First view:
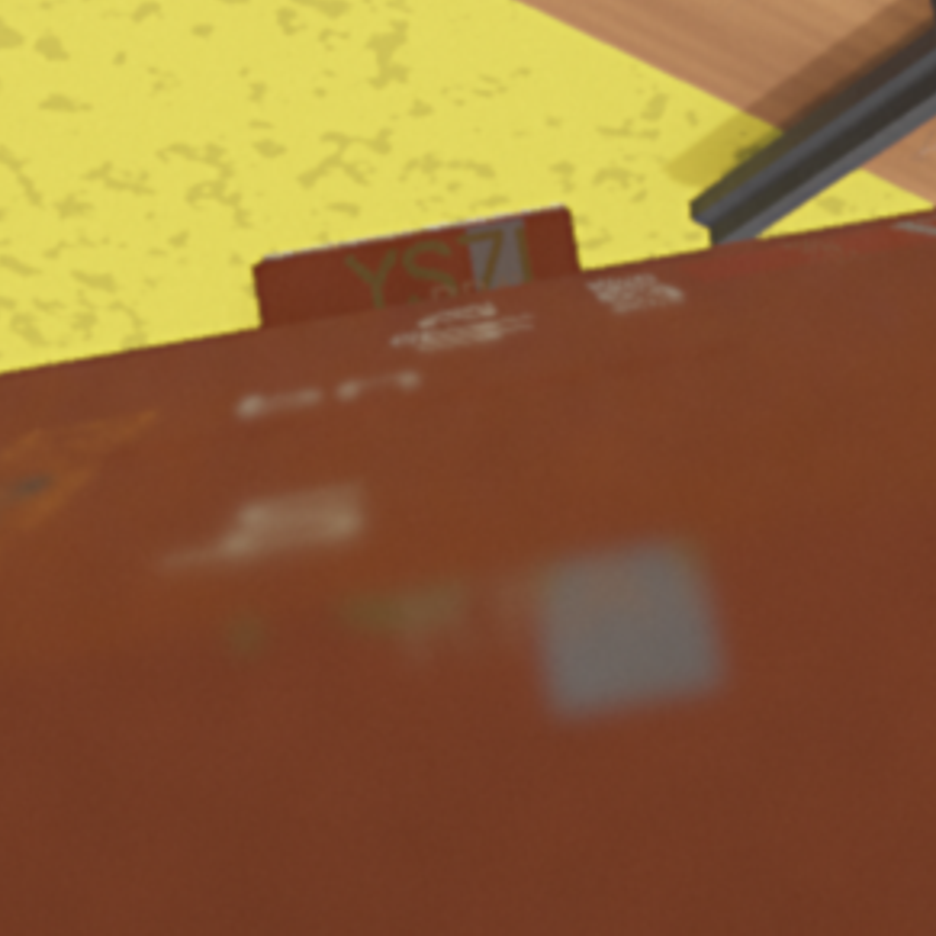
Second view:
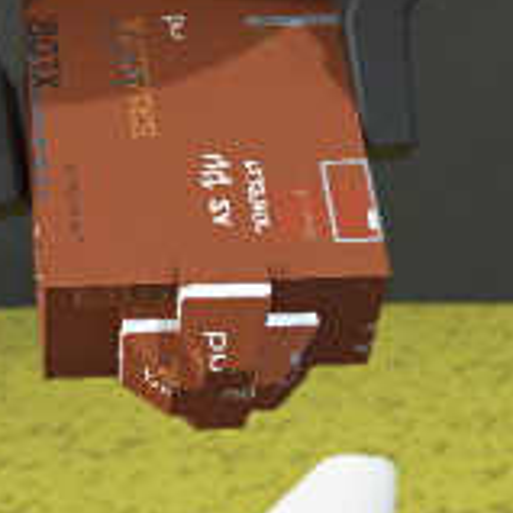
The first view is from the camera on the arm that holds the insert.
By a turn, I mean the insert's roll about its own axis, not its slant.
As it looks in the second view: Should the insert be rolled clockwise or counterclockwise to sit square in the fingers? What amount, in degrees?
counterclockwise, 10°

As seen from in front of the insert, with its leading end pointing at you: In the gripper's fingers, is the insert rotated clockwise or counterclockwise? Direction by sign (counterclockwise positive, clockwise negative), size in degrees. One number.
-10

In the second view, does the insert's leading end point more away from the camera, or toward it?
toward

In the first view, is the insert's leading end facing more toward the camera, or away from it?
away

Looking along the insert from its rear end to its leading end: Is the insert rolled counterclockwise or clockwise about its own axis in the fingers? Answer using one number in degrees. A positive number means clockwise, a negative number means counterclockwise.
-10
